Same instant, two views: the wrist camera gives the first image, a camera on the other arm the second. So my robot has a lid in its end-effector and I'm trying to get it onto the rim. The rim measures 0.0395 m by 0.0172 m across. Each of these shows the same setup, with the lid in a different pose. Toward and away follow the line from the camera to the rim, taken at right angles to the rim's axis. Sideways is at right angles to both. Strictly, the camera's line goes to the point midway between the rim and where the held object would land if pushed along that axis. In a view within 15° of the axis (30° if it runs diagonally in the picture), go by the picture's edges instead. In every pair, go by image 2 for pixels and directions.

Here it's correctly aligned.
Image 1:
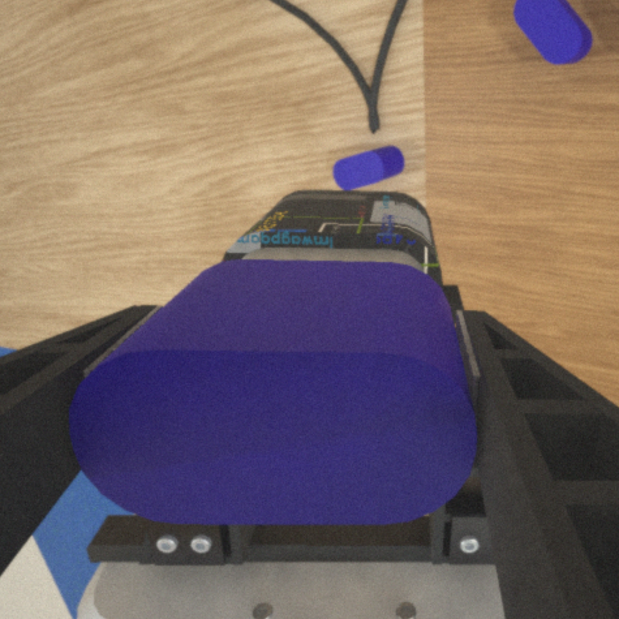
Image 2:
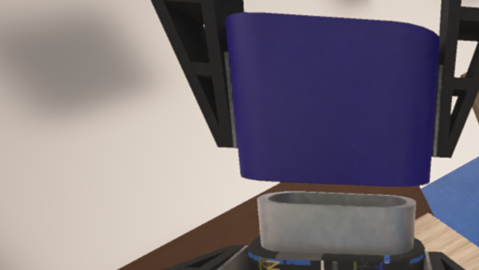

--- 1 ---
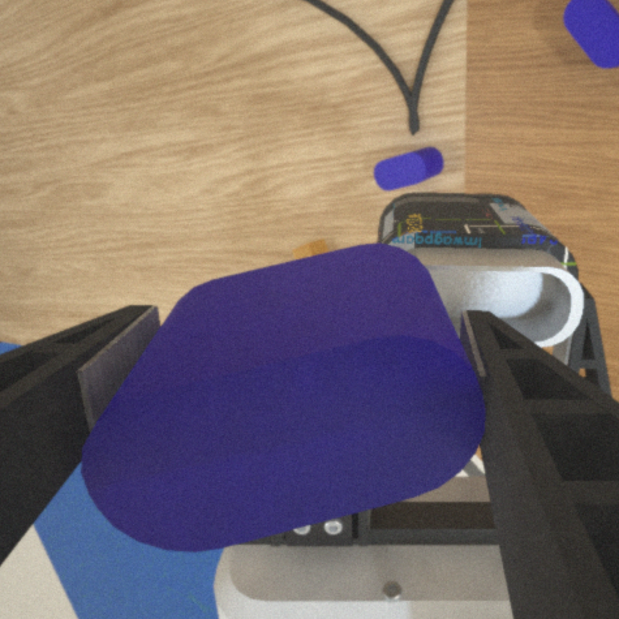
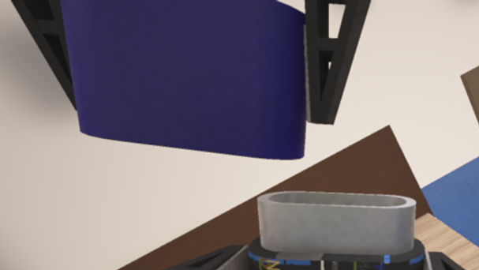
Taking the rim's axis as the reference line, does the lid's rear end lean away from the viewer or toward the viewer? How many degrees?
toward, 5°

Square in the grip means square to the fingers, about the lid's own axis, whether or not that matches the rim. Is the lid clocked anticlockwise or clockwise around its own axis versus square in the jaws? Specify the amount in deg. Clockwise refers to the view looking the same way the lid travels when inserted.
anticlockwise, 13°

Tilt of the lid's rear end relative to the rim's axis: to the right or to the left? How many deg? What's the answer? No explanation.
right, 5°

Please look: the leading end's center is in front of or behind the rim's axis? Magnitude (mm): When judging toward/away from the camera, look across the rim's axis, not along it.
behind, 12.8 mm

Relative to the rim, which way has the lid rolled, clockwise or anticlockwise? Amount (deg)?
anticlockwise, 13°

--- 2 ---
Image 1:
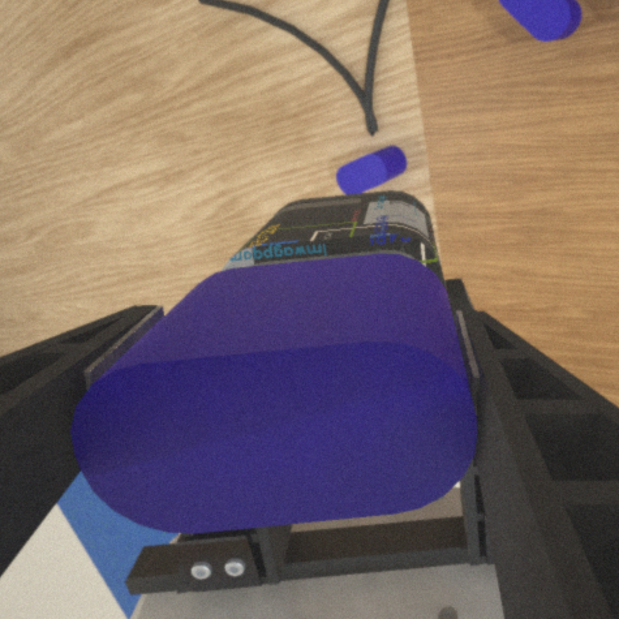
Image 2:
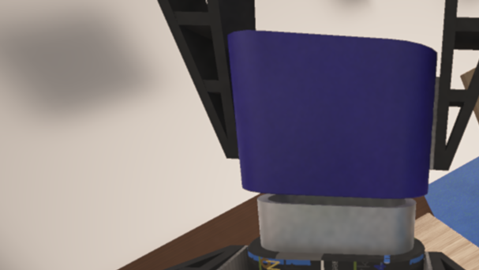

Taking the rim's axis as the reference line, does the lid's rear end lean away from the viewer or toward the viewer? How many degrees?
0°

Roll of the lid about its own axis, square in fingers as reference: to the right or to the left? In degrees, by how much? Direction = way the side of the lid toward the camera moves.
right, 7°

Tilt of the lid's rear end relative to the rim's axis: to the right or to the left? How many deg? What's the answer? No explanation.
0°

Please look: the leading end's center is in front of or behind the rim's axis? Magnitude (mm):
behind, 0.7 mm

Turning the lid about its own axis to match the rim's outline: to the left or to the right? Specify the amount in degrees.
0°

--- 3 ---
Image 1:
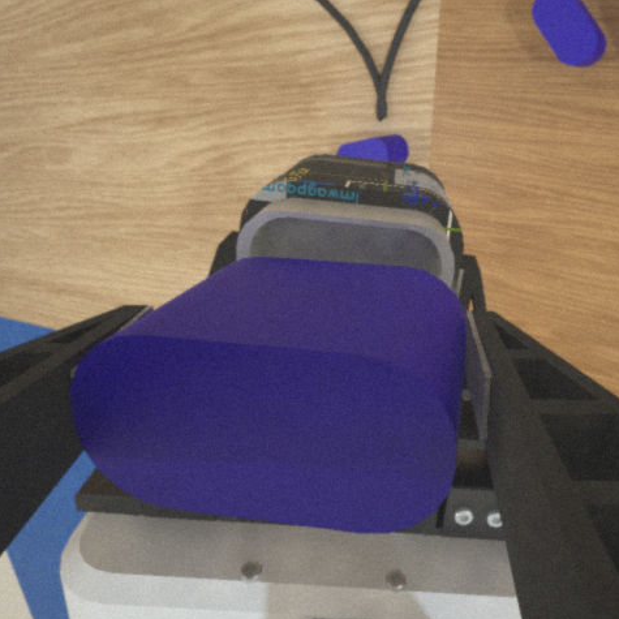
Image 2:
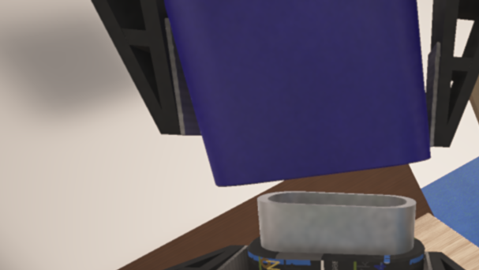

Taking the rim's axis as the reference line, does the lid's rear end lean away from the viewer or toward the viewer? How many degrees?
away, 2°

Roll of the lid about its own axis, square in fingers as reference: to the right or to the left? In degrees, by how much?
0°

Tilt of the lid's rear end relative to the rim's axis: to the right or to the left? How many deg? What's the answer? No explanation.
left, 9°

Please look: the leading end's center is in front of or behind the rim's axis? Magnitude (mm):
in front, 8.5 mm

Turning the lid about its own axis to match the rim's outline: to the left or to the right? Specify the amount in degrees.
left, 5°

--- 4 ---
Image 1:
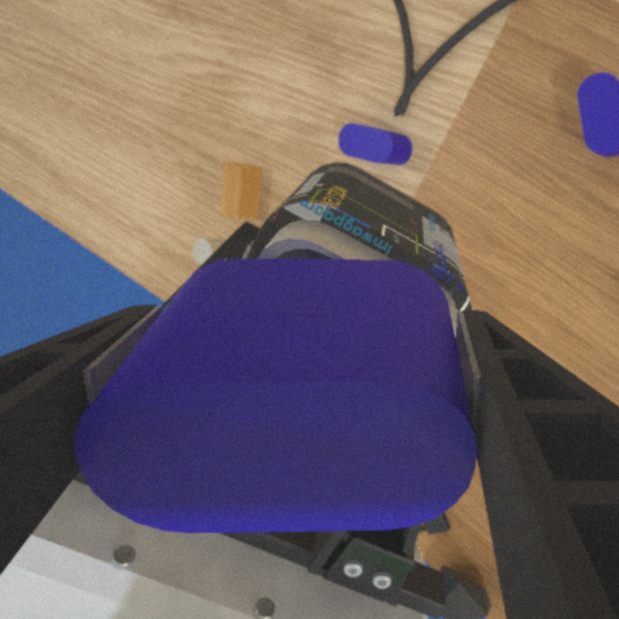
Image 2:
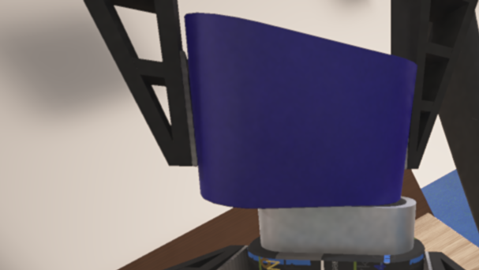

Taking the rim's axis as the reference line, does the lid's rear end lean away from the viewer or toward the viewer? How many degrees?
toward, 4°

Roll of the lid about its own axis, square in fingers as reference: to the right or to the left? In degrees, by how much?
0°

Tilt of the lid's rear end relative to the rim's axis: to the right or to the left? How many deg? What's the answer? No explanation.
right, 4°

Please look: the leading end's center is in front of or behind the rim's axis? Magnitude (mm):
in front, 1.9 mm

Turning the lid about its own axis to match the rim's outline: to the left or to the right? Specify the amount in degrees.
left, 28°
